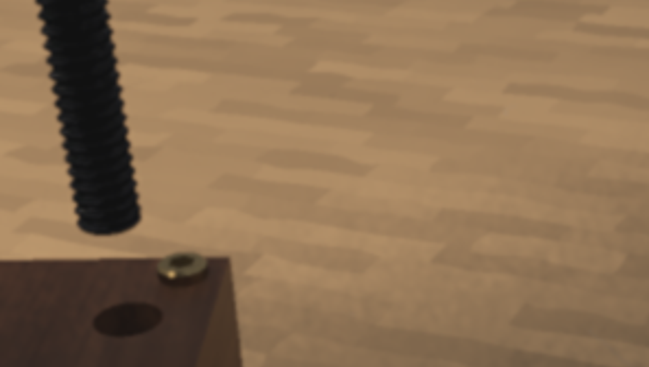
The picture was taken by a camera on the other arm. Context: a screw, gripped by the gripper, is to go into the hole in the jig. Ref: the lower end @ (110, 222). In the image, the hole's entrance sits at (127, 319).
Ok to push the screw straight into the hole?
Yes. It's lined up and straight, so slide it straight in.
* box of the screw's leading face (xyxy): [78, 209, 142, 236]
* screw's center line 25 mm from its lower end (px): (72, 7)
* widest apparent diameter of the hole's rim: 71 px
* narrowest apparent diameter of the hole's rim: 34 px
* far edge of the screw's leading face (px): (107, 209)
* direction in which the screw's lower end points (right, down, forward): [0.06, 0.79, 0.61]
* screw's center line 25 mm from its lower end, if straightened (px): (72, 7)
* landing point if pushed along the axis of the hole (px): (126, 319)
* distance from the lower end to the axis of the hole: 0.1 mm
